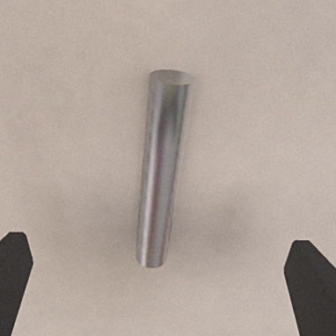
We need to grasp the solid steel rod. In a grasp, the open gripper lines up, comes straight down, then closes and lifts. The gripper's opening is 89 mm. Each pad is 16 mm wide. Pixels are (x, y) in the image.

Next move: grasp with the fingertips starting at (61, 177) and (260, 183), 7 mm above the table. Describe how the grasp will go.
It's held firmly, and lifts cleanly.
